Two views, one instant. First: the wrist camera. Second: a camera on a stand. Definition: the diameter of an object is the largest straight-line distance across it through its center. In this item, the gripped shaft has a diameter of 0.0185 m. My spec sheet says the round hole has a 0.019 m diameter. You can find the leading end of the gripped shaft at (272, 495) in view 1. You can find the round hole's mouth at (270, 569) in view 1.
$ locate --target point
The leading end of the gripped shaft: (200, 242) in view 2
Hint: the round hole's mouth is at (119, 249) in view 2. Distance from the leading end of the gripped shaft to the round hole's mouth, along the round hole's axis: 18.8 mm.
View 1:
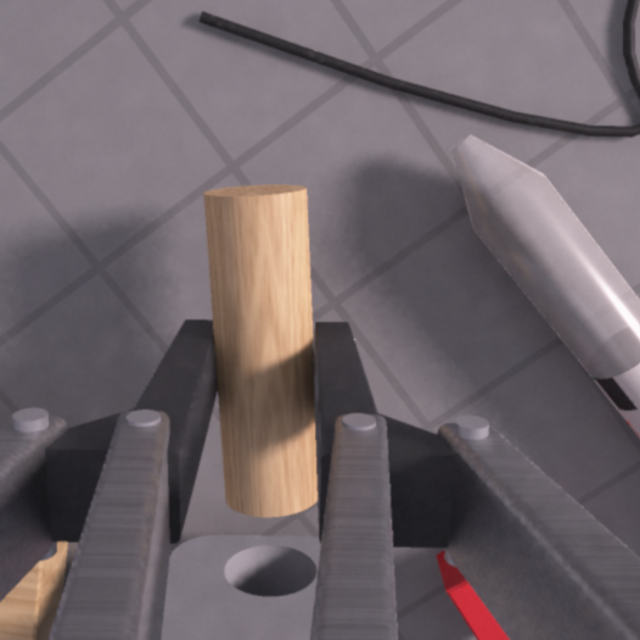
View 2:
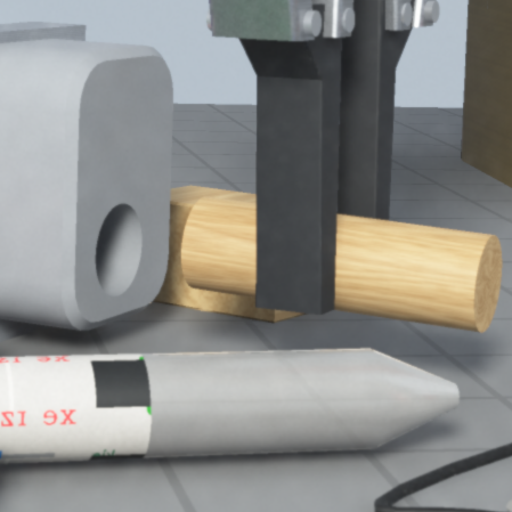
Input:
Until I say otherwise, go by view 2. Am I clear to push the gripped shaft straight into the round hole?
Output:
No. Swing the gripped shaft's tail end 4° toward the camera, pivoting on its leading end. Move the gripped shaft 3.4 mm down in the image and 1.1 mm away from the camera. Then guide it straight in.
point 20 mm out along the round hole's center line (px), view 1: (271, 480)
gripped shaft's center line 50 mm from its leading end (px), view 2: (441, 277)
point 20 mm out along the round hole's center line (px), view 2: (206, 260)
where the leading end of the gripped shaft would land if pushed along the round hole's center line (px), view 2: (118, 232)
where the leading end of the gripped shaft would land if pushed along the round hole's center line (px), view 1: (271, 579)
